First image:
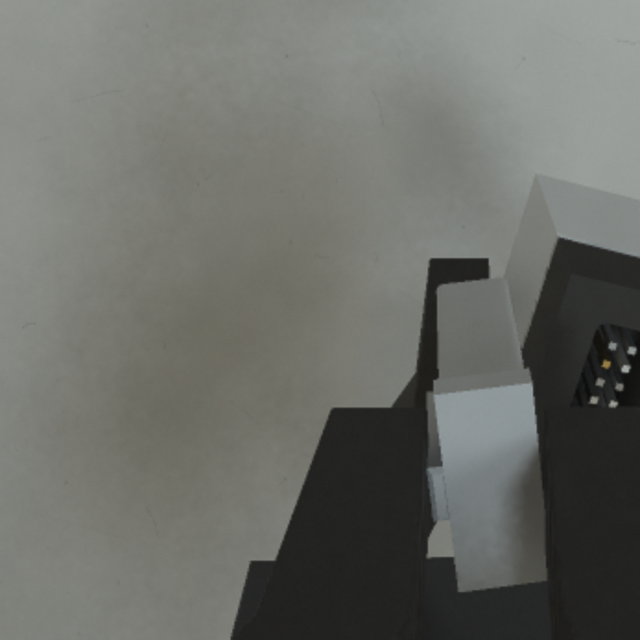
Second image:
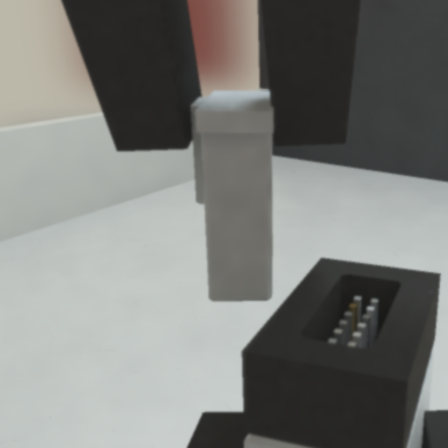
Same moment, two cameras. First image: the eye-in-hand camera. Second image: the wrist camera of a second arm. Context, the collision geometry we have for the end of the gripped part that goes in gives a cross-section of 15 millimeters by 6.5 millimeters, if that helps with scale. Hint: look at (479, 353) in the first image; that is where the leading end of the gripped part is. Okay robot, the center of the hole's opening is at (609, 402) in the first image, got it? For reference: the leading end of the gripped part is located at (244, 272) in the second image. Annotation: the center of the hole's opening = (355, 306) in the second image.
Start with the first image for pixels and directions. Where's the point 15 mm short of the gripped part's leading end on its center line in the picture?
(490, 451)
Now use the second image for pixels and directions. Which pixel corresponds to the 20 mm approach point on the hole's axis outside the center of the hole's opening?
(362, 116)
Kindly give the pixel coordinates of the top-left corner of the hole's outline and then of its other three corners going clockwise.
(342, 273), (402, 281), (372, 349), (297, 336)
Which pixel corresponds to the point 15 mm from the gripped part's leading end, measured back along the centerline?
(240, 143)
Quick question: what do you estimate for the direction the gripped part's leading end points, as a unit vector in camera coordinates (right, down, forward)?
[-0.03, 0.95, 0.31]
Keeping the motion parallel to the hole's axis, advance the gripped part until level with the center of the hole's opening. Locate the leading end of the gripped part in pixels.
(244, 279)
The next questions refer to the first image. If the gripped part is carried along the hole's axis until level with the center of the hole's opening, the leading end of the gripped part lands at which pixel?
(478, 348)
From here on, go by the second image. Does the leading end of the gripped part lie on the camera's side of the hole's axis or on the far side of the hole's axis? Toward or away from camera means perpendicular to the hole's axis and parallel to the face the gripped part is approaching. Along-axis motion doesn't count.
Far side
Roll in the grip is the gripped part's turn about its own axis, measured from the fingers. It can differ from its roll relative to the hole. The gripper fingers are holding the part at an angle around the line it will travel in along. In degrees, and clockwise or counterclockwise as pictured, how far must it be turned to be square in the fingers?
6 degrees, clockwise
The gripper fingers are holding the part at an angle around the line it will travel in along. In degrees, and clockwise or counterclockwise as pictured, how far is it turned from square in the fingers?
6 degrees, counterclockwise
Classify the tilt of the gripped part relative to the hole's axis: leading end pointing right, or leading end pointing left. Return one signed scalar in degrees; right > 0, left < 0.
0
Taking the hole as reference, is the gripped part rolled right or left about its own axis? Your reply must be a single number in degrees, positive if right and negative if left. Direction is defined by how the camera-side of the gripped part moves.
22
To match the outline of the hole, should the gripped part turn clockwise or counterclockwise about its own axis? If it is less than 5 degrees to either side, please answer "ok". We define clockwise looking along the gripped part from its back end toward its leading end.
Clockwise
